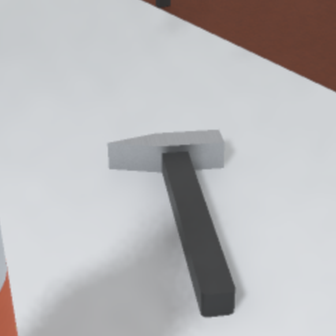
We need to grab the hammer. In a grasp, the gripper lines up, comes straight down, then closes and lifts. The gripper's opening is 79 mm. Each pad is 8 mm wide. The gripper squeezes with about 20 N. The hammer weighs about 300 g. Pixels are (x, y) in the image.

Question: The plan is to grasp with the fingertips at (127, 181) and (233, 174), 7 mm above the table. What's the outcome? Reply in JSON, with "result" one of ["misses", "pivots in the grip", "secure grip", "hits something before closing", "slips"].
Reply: {"result": "secure grip"}
